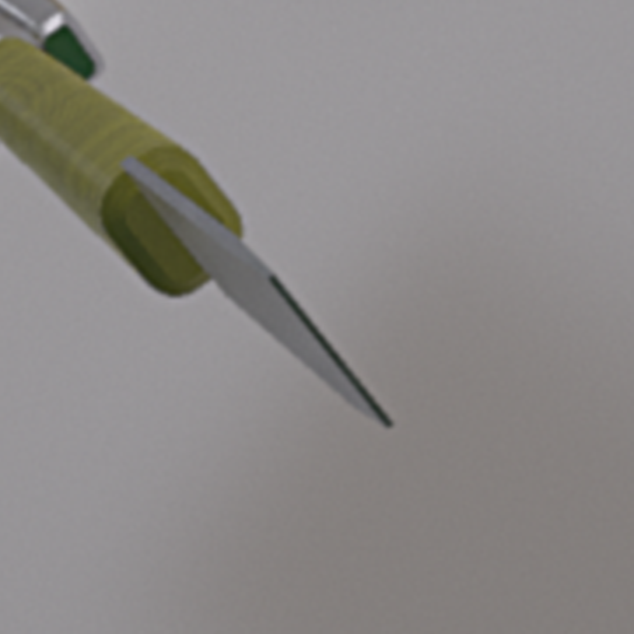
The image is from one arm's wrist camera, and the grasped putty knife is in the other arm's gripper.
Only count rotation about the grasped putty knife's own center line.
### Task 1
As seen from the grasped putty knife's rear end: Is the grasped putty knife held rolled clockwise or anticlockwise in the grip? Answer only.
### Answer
Clockwise
